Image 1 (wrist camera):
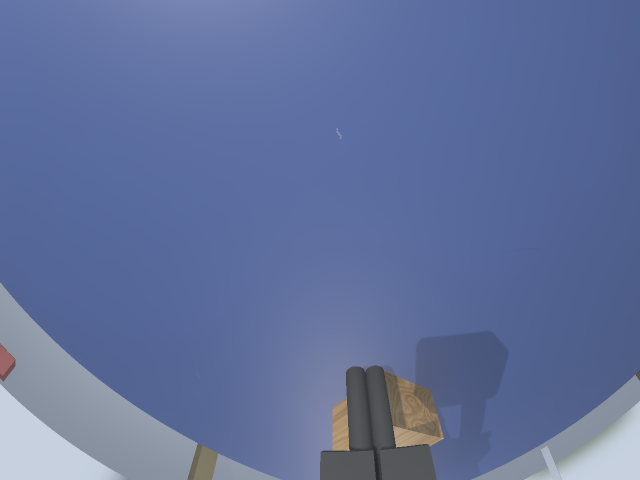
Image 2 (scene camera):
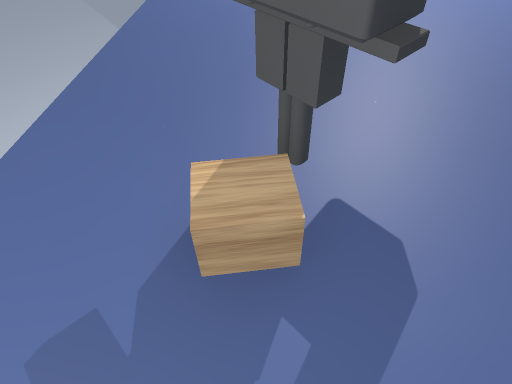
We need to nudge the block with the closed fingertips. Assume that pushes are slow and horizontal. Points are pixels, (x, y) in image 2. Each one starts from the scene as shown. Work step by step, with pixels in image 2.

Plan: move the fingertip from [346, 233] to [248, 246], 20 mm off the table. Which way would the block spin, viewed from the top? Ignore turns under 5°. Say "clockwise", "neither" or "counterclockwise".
Center of mass: [245, 214]
Looking along the push, its line passes 21 mm left of the center of mass.
Pushing on the left turns it clockwise.
Answer: clockwise

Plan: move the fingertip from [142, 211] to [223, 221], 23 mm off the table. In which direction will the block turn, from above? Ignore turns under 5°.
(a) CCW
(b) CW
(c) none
Center of mass: [245, 214]
Looking along the push, its line passes 10 mm right of the center of mass.
Pushing on the right turns it counterclockwise.
Answer: a
